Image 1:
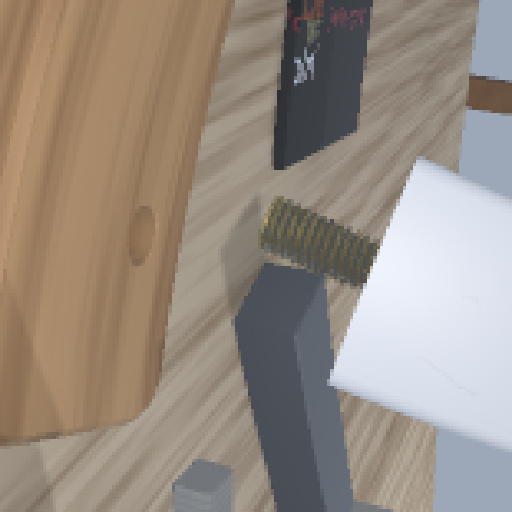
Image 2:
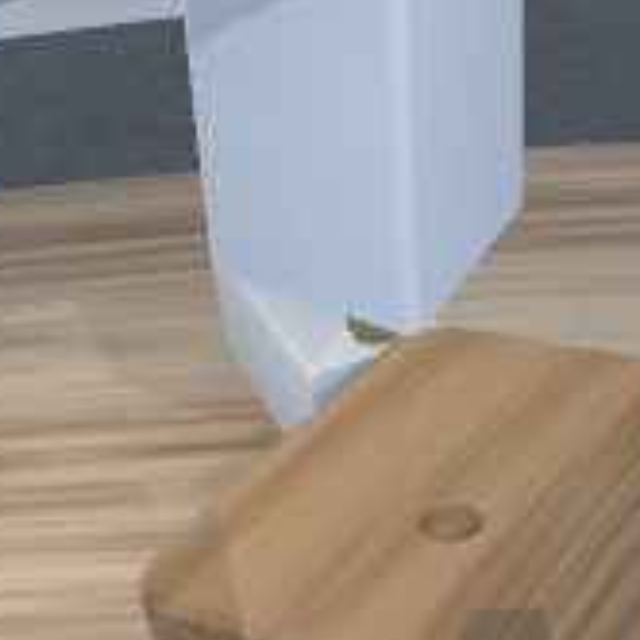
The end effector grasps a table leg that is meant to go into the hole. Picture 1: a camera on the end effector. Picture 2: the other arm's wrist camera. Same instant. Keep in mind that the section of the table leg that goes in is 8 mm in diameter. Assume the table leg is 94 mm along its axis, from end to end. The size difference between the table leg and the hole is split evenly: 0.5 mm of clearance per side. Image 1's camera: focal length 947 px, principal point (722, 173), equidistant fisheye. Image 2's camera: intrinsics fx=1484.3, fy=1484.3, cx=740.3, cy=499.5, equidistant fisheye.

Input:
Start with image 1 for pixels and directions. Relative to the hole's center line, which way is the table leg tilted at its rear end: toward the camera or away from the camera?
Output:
away
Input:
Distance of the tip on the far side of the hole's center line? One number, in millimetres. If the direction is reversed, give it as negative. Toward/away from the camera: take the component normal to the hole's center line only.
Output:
-11.6
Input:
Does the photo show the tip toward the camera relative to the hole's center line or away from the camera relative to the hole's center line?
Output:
toward
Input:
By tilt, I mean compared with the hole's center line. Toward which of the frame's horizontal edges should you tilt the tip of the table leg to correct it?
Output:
Toward the bottom edge
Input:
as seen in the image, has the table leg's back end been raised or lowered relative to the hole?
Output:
it's been lowered.
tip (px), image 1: (267, 221)
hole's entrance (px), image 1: (143, 235)
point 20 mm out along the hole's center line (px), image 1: (257, 259)
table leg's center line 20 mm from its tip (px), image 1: (402, 280)
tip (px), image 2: (376, 327)
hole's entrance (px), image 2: (453, 521)
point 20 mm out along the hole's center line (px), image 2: (437, 391)
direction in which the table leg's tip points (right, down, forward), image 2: [-0.12, 0.65, 0.75]
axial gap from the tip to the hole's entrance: 25.0 mm
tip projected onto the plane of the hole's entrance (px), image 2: (398, 485)
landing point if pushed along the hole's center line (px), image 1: (114, 190)
